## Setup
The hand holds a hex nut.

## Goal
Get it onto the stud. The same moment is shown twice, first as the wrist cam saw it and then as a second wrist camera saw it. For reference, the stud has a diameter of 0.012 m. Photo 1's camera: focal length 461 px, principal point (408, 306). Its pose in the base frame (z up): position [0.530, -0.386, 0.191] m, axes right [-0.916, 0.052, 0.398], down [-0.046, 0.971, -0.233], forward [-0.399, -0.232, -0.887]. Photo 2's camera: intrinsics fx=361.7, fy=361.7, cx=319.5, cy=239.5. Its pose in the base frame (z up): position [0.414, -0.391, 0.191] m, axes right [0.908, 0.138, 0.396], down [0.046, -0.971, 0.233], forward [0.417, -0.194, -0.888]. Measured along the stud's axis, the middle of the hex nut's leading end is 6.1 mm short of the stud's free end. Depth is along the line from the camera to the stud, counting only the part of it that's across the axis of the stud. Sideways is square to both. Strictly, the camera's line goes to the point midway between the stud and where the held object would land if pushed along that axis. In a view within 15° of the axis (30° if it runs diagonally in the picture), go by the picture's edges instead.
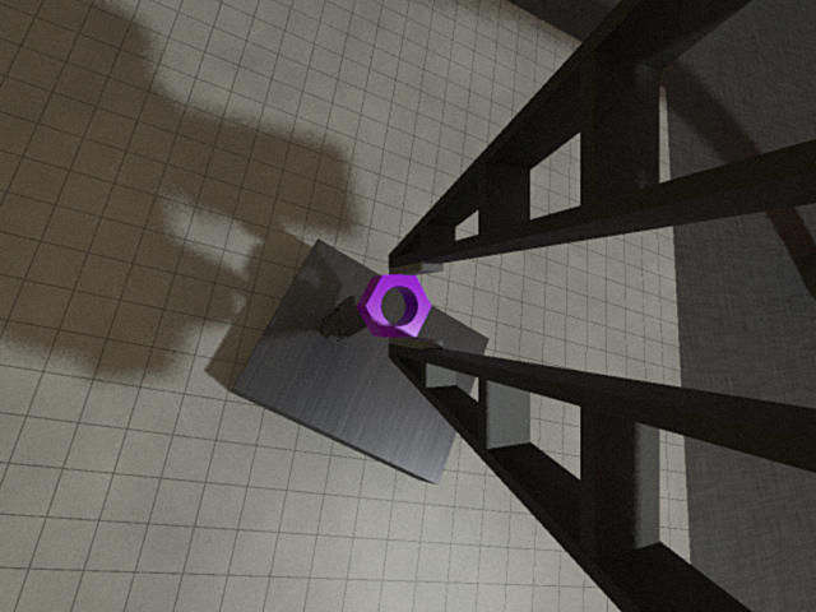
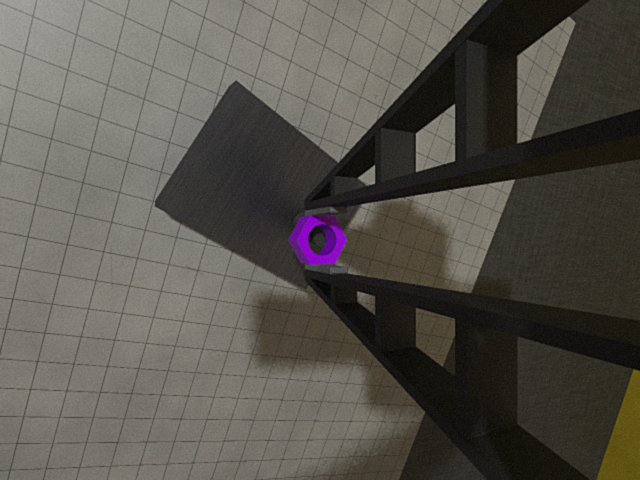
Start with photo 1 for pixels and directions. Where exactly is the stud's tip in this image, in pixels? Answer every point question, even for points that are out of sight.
(357, 311)
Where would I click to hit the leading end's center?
(387, 306)
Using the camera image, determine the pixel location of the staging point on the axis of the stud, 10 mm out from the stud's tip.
(366, 304)
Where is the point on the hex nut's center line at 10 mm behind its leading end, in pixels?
(399, 306)
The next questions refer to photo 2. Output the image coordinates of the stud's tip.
(325, 235)
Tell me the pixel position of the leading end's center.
(312, 239)
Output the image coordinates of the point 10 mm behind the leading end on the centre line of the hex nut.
(322, 239)
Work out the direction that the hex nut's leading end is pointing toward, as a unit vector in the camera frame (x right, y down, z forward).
[-0.41, 0.00, 0.91]
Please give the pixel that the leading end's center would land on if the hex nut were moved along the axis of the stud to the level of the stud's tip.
(307, 236)
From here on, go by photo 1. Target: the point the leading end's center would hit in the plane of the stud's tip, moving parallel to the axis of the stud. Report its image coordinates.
(381, 310)
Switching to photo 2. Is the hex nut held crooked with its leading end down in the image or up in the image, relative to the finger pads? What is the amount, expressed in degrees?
0 degrees
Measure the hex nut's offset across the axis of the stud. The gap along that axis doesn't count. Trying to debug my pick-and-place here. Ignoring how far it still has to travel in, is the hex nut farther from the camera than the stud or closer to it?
Closer
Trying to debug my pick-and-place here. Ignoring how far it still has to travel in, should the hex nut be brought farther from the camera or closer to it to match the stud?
Farther
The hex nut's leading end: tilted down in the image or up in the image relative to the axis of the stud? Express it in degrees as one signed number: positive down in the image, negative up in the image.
12
